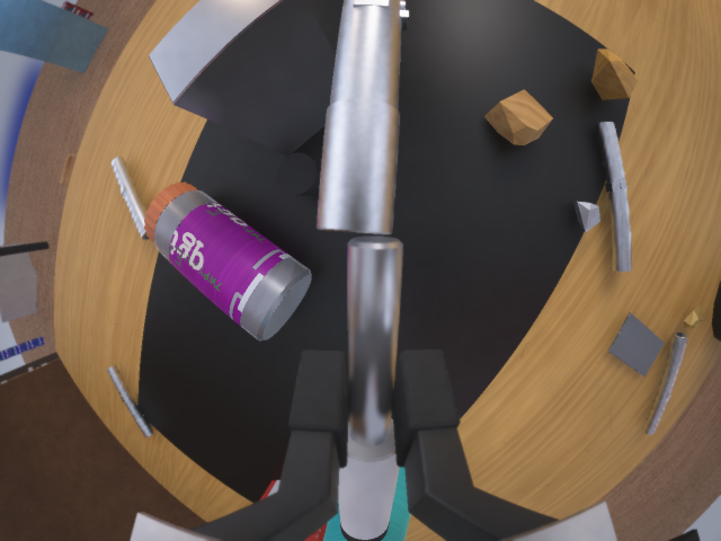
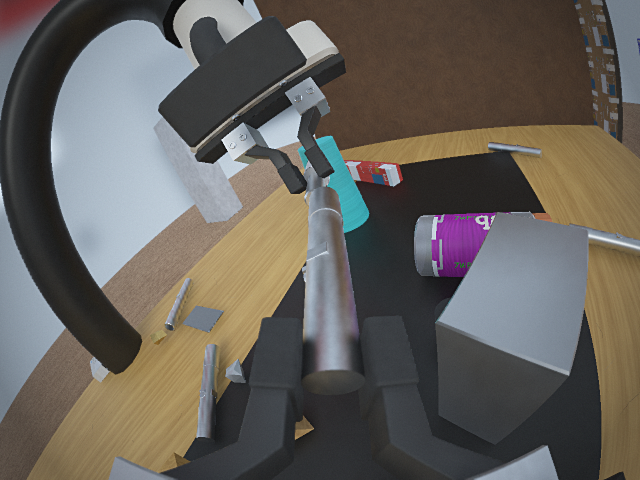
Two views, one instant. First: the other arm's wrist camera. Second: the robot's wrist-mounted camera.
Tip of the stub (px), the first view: (375, 239)
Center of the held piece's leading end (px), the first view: (354, 231)
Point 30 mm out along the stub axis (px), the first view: (377, 75)
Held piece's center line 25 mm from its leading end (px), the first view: (364, 104)
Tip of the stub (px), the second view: (314, 199)
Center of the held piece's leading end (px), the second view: (324, 199)
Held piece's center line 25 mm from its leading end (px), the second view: (325, 226)
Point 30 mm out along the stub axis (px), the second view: (312, 223)
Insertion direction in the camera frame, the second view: [0.00, -0.44, 0.90]
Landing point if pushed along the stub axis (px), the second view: (324, 199)
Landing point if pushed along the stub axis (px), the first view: (354, 237)

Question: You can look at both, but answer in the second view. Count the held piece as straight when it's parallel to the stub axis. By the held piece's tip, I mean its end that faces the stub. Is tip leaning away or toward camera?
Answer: toward

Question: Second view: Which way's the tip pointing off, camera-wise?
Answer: Toward the camera.

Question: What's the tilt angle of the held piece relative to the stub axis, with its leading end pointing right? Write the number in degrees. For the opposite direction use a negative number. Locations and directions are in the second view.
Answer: -1

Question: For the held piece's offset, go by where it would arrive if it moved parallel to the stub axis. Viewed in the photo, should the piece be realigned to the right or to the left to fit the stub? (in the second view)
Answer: Left
